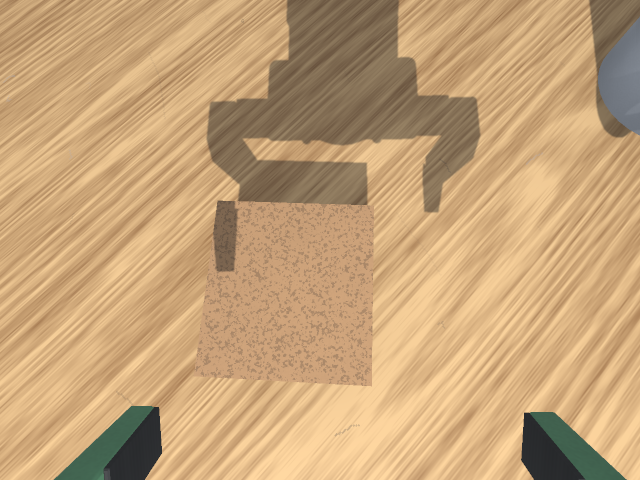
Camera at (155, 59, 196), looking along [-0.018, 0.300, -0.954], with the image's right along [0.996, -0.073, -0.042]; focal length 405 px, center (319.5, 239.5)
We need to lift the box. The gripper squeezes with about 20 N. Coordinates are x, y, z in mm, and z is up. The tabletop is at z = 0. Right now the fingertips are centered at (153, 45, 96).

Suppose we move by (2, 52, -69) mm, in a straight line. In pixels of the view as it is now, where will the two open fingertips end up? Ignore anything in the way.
(238, 272) and (428, 272)

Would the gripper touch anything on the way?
Yes.

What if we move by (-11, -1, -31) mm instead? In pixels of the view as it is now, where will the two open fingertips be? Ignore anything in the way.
(166, 421) and (437, 426)

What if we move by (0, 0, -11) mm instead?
(177, 423) and (501, 428)
